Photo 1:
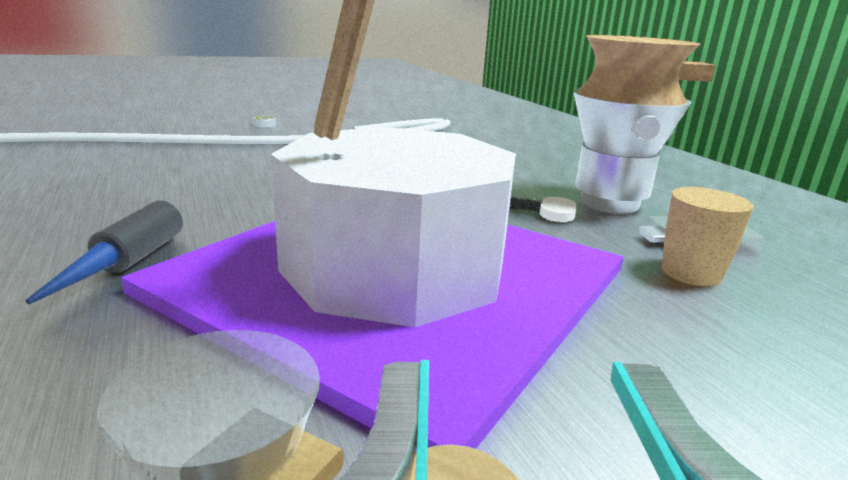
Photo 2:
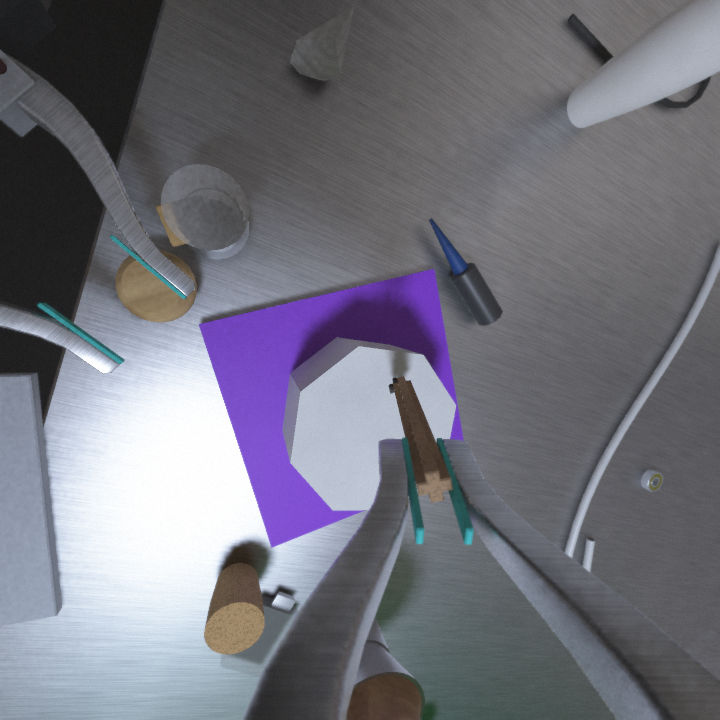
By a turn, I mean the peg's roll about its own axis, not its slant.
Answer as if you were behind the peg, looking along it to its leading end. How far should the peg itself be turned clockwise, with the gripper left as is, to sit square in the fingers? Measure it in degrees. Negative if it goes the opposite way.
+13

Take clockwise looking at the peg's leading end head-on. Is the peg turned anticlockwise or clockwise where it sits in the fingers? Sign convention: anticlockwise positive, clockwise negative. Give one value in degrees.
-13

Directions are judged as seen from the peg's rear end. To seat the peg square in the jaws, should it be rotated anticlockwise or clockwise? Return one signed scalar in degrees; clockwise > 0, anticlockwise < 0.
+13

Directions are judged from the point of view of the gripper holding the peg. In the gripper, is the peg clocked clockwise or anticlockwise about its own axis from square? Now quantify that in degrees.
13° anticlockwise
